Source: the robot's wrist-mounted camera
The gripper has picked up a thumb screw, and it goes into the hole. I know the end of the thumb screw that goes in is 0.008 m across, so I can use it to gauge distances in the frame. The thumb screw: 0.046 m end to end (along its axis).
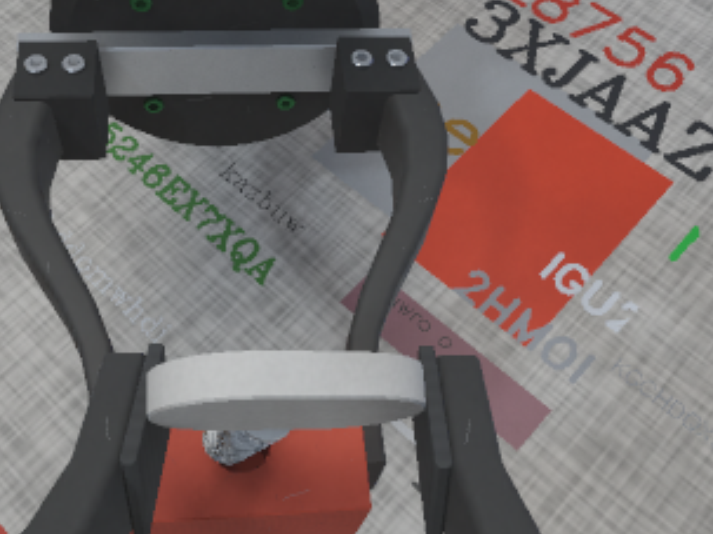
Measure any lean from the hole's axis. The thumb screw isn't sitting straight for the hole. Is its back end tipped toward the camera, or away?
Toward

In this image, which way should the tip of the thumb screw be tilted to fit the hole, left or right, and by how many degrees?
Right, 12 degrees

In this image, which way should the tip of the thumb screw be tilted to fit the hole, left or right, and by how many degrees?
Right, 12 degrees

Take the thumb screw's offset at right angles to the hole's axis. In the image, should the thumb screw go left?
No

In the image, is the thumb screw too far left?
Yes

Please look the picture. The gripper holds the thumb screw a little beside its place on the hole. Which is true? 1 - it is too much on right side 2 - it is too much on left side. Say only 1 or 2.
2
